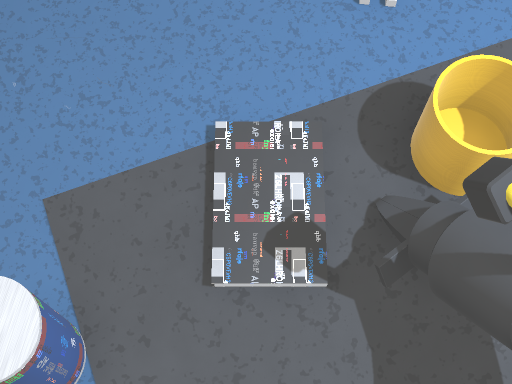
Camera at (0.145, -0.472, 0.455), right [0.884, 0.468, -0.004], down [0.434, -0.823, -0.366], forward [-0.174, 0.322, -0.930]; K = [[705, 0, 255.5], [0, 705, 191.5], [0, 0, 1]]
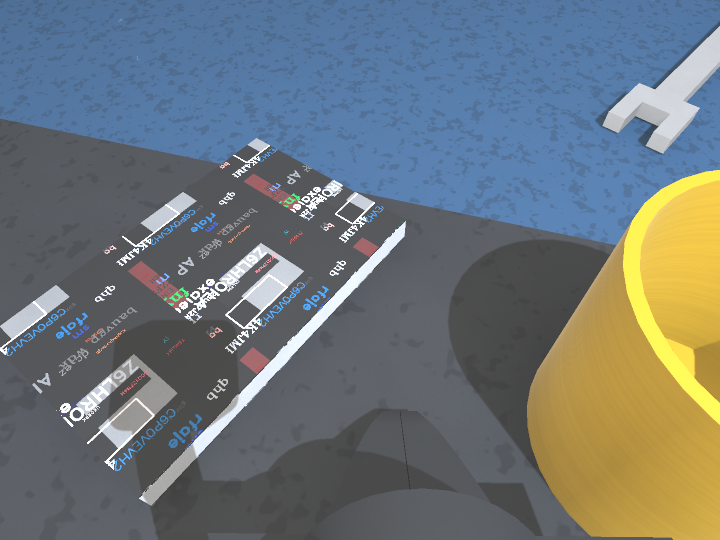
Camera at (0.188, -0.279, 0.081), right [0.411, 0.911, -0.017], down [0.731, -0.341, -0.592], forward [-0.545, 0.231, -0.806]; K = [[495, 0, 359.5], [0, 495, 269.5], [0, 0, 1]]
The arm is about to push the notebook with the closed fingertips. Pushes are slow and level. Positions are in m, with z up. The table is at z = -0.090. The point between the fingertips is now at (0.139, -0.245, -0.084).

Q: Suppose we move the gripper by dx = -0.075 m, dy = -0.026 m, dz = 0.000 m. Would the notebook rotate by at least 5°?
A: Yes.

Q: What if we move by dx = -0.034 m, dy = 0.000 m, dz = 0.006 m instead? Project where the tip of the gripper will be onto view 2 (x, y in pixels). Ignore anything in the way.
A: (358, 327)

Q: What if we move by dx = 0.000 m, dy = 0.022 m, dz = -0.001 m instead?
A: (454, 392)
